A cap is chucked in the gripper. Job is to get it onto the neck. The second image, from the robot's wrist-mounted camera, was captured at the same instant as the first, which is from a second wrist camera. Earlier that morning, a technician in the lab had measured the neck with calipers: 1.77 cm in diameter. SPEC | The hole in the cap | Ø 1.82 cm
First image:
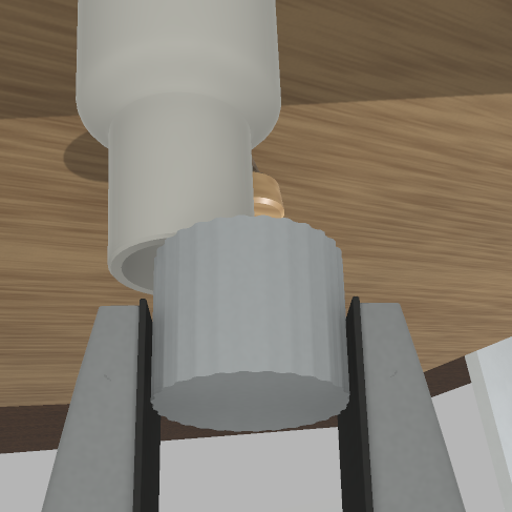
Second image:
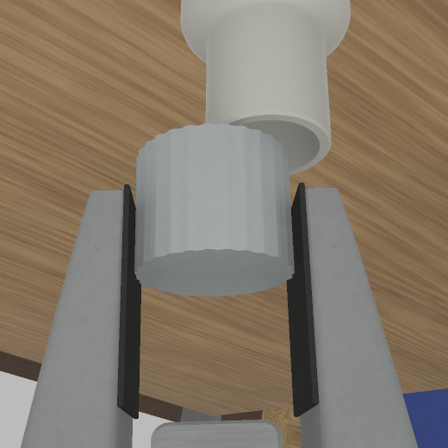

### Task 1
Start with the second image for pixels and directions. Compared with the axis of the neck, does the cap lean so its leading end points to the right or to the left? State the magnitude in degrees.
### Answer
Left, 1°
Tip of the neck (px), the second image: (267, 149)
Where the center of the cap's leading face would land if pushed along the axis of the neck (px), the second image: (212, 157)
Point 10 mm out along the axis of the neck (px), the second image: (269, 213)
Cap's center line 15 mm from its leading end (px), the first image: (250, 386)
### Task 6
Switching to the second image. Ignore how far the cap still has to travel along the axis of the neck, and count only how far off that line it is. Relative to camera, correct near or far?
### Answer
Near
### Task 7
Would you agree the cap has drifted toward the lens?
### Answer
No
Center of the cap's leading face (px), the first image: (248, 264)
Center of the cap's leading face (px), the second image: (212, 162)
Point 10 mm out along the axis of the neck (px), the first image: (184, 349)
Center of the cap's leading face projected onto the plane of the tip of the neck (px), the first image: (248, 258)
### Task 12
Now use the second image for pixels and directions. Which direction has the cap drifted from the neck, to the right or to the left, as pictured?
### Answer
It has drifted to the left.
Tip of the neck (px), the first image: (182, 269)
